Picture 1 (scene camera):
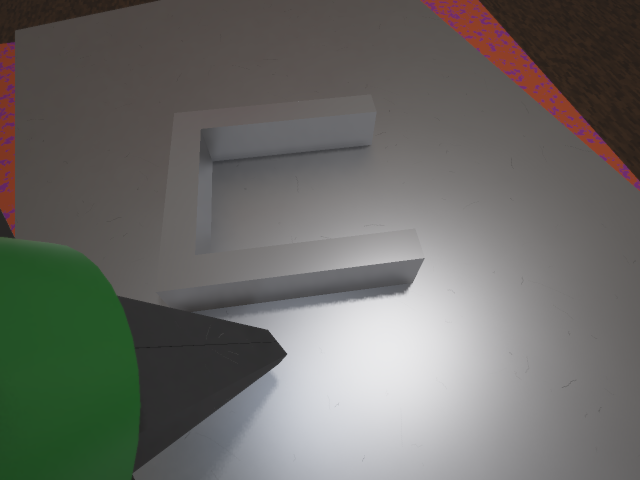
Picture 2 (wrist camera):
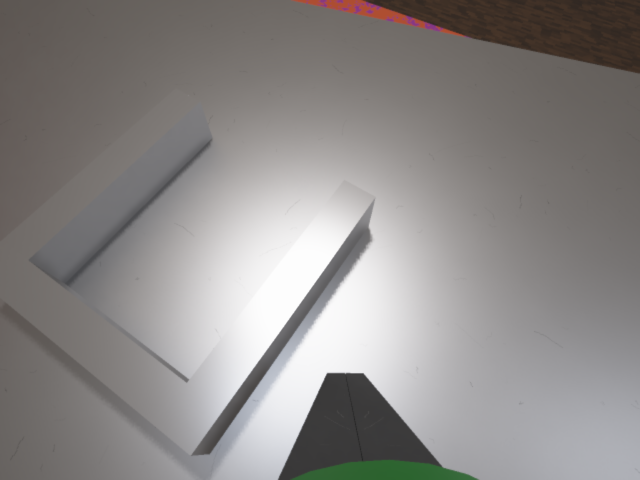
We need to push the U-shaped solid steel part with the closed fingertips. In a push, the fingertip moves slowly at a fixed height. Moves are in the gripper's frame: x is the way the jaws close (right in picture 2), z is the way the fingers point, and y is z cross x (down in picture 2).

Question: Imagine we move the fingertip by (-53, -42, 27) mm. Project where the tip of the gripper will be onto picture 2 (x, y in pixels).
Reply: (219, 254)

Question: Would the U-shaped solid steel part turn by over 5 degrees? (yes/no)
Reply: yes

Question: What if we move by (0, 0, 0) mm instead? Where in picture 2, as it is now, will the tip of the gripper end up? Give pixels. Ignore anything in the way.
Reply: (344, 378)
